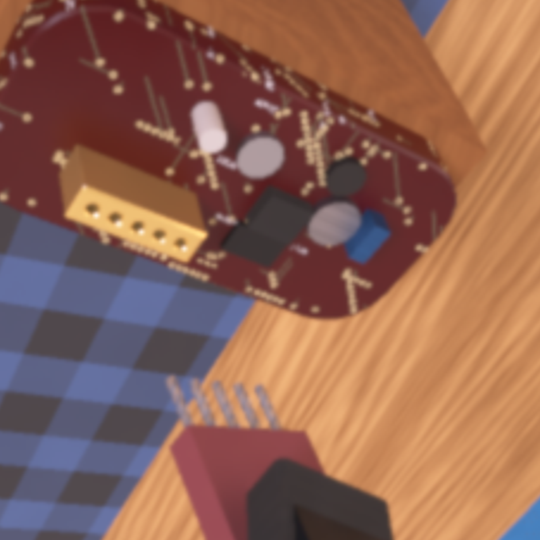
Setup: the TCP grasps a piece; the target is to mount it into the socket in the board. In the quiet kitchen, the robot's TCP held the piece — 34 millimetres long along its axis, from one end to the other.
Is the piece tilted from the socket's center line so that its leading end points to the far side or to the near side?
Near side

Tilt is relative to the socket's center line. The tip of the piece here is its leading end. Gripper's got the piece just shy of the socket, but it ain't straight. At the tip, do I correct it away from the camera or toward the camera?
Away

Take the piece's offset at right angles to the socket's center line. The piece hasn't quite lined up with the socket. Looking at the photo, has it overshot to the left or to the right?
It has overshot to the right.

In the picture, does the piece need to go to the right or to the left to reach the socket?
It needs to go to the left.

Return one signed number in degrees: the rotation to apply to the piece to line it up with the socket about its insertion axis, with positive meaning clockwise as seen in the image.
2

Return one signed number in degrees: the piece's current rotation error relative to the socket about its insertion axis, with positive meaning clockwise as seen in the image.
-2

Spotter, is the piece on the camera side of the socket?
No

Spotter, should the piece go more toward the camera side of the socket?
Yes

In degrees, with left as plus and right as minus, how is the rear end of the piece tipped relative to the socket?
-8°

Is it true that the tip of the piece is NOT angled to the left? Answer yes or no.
no
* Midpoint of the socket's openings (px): [137, 227]
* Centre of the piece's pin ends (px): [216, 383]
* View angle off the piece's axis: 58 degrees
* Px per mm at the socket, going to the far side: 5.8
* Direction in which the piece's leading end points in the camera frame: [-0.32, -0.83, 0.45]
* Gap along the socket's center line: 27 mm
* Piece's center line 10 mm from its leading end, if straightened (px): [230, 444]
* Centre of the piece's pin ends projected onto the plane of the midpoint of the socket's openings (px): [182, 244]
